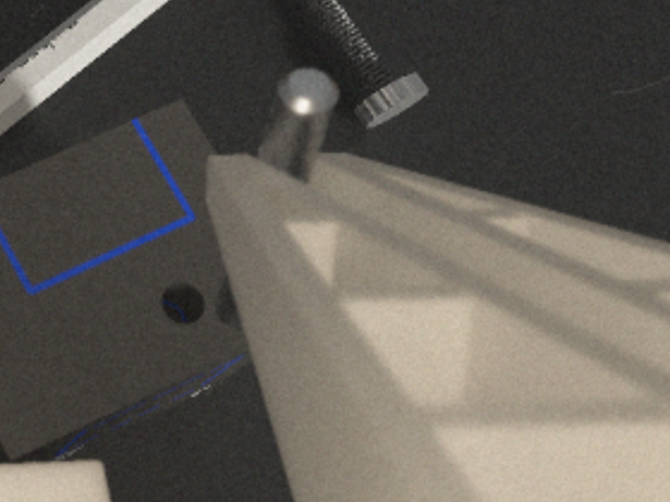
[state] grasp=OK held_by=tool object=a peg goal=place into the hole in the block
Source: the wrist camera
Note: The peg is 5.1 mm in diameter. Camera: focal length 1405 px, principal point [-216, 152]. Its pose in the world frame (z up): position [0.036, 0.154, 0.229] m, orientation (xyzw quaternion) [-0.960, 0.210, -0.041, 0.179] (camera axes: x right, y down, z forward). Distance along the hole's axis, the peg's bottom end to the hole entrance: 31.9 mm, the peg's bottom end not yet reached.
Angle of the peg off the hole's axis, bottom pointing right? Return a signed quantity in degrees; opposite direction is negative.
6
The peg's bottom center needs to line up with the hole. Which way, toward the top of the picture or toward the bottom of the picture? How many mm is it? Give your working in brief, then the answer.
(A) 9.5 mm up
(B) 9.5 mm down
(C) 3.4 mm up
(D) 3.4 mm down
Bottom at [237, 312], hole at [183, 303]
Gap along the axis ≈ 31.9 mm
Pushed straight in, it lands at [164, 373]
Its miss has a component of 70.0 px toward the bottom of the picture
Scale that way ≈ 7.33 px/mm
Offset = 70.0 / 7.33 = 9.5 mm
=> A
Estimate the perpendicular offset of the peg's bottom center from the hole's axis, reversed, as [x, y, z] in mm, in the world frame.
[7.1, 7.2, 0.0]
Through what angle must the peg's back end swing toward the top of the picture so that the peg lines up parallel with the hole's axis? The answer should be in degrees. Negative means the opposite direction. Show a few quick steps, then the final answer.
Bottom at [237, 312]
30 mm back along its center line: [286, 158]
If it were straight, that would be at [336, 228]
The difference has a component of 75.2 px toward the top of the picture
At about 10.2 px/mm, that's 75.2 / 10.2 = 7.4 mm
Its back end leans asin(7.4 / 30) = 14° that way, so its bottom points toward the bottom of the picture
=> -14
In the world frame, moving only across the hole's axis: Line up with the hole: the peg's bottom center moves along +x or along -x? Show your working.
Move right ≈ 3.4 mm, along [0.91, -0.42, 0.00]
Move toward the bottom of the picture ≈ -9.6 mm, along [-0.42, -0.91, 0.00]
x: 3.4 × 0.91 + -9.6 × -0.42 = 7.1 mm
=> +x
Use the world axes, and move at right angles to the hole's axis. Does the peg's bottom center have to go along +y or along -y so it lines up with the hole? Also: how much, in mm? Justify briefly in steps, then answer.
Move right ≈ 3.4 mm, along [0.91, -0.42, 0.00]
Move toward the bottom of the picture ≈ -9.6 mm, along [-0.42, -0.91, 0.00]
y: 3.4 × -0.42 + -9.6 × -0.91 = 7.3 mm
=> +y, 7.3 mm
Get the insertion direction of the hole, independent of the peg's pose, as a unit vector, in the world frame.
[0.00, 0.00, -1.00]
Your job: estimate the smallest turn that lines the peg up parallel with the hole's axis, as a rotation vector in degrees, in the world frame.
[16, 0, 0]
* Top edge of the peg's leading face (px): [235, 297]
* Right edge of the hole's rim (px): [204, 303]
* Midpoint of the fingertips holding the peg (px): [274, 175]
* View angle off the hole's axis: 22 degrees
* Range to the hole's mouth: 19.9 cm
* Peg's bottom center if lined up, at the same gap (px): [257, 230]
